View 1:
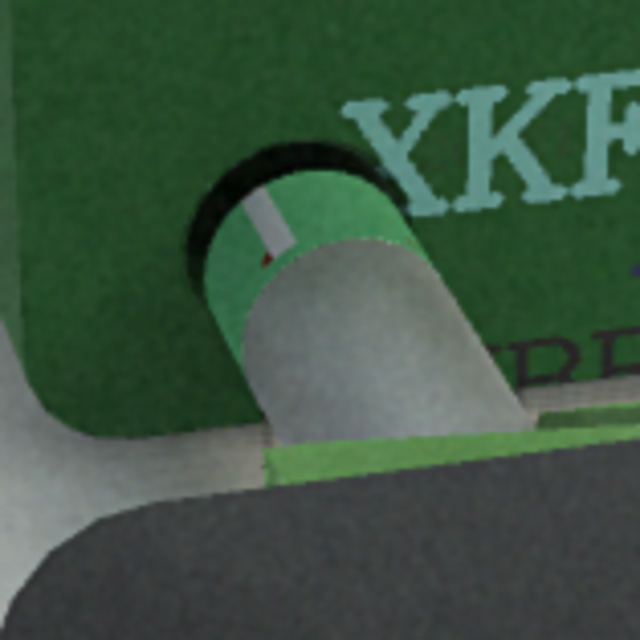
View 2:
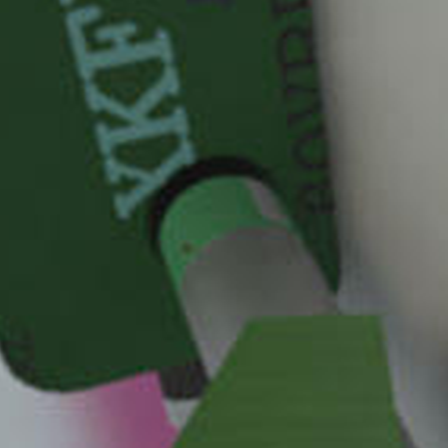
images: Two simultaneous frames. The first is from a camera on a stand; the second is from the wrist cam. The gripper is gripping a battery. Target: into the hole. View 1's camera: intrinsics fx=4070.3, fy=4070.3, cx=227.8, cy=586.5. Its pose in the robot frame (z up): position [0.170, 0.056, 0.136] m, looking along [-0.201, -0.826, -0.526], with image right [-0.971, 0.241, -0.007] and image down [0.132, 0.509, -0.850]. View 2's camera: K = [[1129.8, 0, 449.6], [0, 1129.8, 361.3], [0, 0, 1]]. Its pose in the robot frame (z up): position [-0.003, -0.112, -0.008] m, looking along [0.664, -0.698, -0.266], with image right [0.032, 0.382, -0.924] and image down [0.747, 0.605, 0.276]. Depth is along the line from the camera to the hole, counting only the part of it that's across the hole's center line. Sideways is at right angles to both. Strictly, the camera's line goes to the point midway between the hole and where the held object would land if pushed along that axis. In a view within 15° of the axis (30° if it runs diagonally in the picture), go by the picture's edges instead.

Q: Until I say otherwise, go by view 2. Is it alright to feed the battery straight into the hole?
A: Yes. It's lined up and straight, so guide it straight in.
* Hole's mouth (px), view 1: (296, 248)
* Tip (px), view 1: (306, 265)
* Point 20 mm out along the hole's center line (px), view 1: (357, 354)
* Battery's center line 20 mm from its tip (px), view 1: (368, 373)
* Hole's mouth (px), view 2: (219, 219)
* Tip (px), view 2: (224, 232)
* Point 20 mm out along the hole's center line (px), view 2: (255, 298)
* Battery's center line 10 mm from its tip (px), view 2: (242, 270)
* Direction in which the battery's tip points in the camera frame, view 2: [-0.38, -0.61, 0.70]
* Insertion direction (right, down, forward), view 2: [-0.38, -0.61, 0.70]
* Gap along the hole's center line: 3 mm
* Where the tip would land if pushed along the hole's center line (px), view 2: (219, 219)
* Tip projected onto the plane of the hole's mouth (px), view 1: (296, 248)
